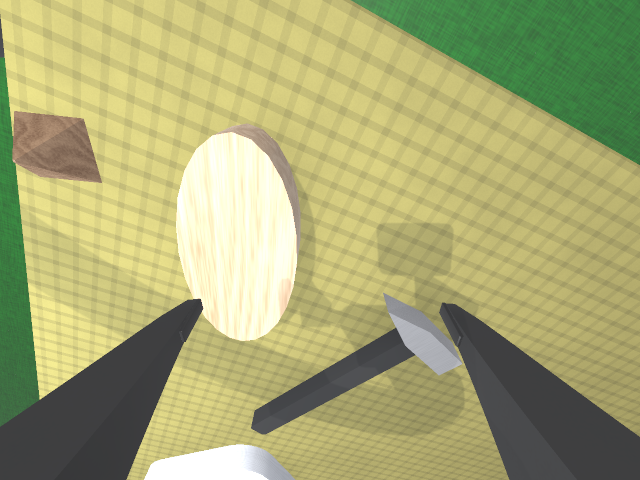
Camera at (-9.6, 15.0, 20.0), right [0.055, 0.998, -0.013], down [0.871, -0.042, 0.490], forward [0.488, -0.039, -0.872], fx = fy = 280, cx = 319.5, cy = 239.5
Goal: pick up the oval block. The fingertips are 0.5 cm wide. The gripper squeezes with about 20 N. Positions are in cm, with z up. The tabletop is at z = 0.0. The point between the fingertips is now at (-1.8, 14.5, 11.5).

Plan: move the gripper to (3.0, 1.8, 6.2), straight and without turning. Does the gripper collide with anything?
No
